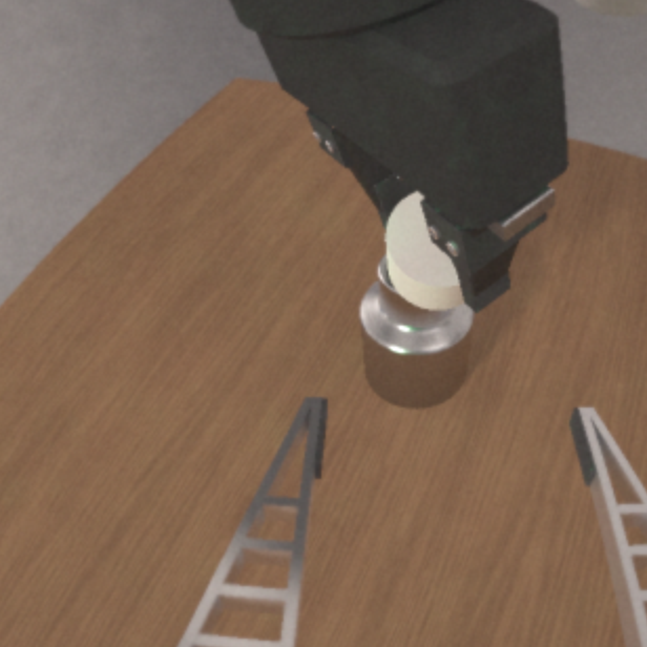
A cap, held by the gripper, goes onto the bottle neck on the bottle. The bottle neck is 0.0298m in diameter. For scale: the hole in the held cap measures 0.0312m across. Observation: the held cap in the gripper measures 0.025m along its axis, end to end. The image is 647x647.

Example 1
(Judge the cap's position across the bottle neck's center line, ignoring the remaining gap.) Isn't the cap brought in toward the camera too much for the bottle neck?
Yes

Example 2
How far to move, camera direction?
5.3 mm away from the camera.

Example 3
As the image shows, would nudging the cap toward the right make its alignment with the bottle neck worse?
Yes

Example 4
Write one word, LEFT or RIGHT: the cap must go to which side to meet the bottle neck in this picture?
LEFT

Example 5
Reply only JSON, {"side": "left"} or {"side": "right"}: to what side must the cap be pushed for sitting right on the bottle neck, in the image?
{"side": "left"}

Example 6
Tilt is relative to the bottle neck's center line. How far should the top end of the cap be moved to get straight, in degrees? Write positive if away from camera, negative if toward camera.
+24.2°
